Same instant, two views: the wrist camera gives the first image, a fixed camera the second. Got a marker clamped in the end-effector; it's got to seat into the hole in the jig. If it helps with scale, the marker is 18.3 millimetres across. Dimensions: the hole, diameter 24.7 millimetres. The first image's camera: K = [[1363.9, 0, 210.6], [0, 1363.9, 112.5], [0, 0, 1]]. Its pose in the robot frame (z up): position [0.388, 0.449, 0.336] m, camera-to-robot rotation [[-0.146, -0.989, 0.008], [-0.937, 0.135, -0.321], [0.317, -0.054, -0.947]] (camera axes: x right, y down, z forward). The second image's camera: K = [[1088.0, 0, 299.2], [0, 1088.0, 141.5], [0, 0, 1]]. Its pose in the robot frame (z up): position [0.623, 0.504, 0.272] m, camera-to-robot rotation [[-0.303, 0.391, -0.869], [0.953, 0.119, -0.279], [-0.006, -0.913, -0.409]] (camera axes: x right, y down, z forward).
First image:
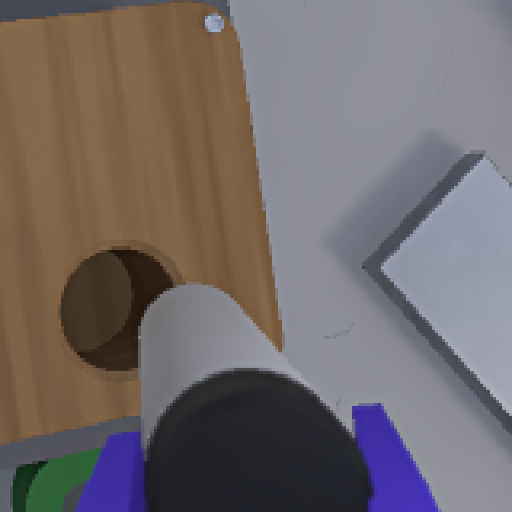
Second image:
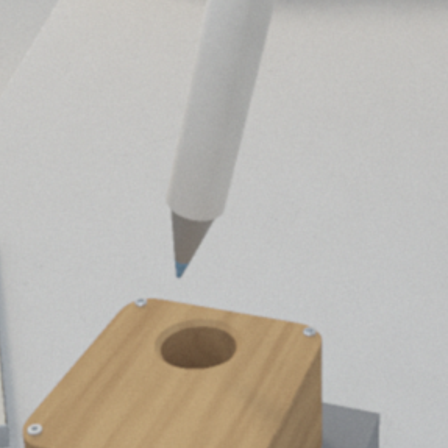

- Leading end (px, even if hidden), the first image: (187, 321)
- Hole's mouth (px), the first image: (122, 310)
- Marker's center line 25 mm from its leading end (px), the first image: (193, 336)
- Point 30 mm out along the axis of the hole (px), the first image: (165, 324)
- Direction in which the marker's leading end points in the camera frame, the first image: [-0.06, 0.05, 1.00]
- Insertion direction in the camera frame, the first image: [-0.32, 0.05, 0.95]
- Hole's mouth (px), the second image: (198, 343)
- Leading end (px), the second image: (178, 276)
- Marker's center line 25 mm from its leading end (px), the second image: (193, 212)
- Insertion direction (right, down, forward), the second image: [0.01, 0.91, 0.41]
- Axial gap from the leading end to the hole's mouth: 0.0231 m
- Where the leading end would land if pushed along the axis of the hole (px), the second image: (182, 337)
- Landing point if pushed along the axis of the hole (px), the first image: (152, 311)

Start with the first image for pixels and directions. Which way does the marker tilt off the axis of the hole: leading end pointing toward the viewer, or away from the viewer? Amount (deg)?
Away, 14°

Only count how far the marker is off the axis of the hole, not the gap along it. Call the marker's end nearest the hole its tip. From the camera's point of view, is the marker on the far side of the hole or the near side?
The far side

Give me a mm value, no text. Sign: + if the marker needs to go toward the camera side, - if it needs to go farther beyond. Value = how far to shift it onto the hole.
6.1
